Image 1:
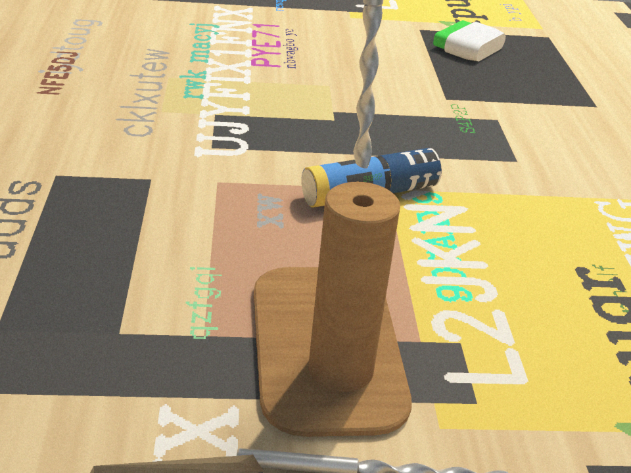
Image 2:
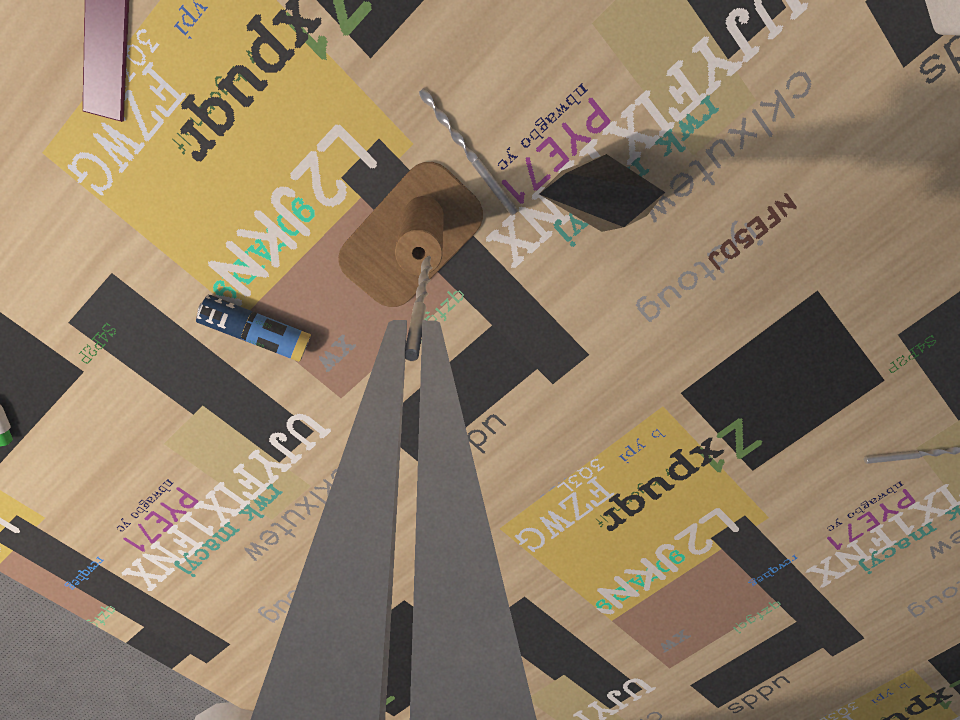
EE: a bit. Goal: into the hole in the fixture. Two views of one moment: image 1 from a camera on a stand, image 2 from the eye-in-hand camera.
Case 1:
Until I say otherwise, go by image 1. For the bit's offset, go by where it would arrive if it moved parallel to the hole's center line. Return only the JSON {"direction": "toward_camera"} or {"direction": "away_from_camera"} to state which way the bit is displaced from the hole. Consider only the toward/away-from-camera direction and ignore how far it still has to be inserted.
{"direction": "toward_camera"}
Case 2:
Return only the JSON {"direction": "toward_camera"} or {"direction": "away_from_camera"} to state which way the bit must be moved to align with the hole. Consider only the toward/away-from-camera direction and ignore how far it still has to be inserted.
{"direction": "away_from_camera"}
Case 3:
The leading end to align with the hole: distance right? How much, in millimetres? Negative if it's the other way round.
1.3
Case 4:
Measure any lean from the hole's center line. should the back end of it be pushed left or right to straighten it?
right
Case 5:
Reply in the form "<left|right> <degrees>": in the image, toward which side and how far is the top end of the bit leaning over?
left 3
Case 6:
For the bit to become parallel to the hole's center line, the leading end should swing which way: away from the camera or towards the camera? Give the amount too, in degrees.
5 degrees away
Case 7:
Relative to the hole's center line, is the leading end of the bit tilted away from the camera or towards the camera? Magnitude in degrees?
5 degrees towards
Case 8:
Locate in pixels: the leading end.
(361, 165)
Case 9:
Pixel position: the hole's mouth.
(363, 200)
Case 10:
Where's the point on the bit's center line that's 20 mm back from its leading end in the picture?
(367, 79)
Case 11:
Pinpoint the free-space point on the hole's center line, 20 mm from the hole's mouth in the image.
(372, 125)
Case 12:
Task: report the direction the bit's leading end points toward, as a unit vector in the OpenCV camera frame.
[-0.04, 0.87, 0.49]
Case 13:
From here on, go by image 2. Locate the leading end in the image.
(427, 260)
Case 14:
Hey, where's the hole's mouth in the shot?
(418, 253)
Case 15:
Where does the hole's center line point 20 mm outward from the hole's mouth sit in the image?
(416, 270)
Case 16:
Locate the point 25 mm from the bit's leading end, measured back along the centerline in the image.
(422, 291)
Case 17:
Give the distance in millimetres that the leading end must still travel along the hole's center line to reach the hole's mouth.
11.6 mm
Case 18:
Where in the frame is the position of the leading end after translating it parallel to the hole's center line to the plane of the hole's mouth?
(428, 250)
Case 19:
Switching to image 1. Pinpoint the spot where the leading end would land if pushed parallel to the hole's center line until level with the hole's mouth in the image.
(356, 208)
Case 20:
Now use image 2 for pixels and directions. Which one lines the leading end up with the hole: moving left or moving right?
left
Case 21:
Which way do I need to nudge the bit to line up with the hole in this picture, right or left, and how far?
Left, 3.6 mm
